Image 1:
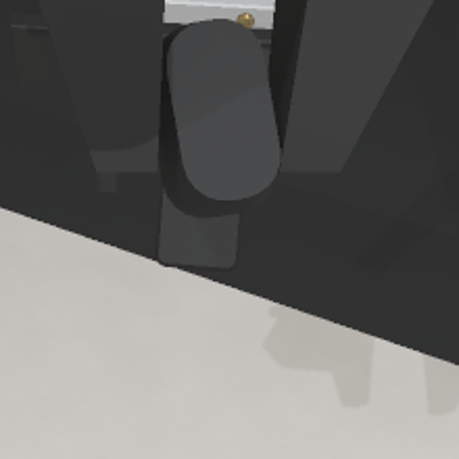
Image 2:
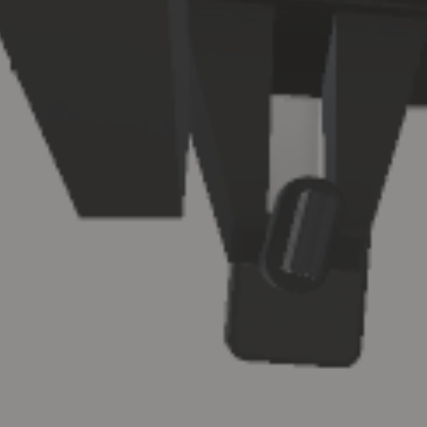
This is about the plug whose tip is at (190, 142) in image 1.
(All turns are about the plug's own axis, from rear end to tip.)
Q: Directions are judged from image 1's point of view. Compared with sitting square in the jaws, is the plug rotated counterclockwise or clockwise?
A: counterclockwise

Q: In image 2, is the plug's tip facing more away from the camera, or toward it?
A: toward
